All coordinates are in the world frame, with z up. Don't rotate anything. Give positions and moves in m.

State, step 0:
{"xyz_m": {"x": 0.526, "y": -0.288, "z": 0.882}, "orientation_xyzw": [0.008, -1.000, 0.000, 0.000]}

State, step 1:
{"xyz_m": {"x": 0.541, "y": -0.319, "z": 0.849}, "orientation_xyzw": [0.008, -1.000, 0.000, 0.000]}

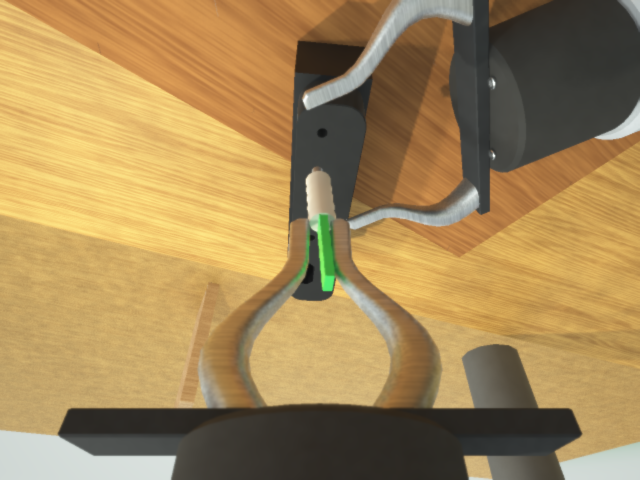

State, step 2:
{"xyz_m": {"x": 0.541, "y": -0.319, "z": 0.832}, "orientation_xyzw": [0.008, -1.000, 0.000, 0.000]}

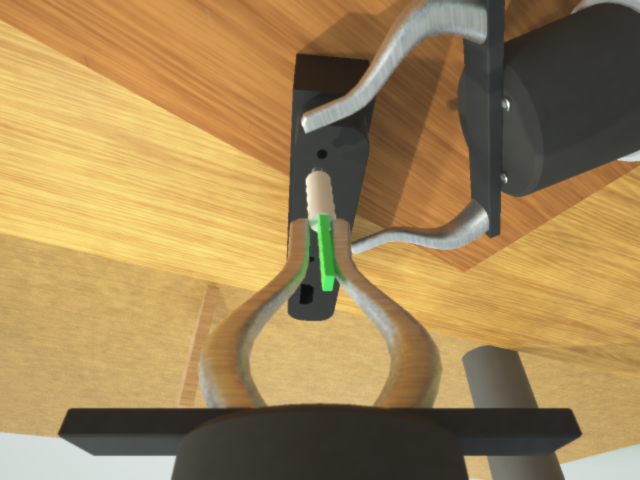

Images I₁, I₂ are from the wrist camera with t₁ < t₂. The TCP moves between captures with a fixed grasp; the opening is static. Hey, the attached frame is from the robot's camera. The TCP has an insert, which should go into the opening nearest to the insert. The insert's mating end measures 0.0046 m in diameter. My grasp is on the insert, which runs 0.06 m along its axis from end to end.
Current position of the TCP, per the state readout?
{"x": 0.541, "y": -0.319, "z": 0.832}
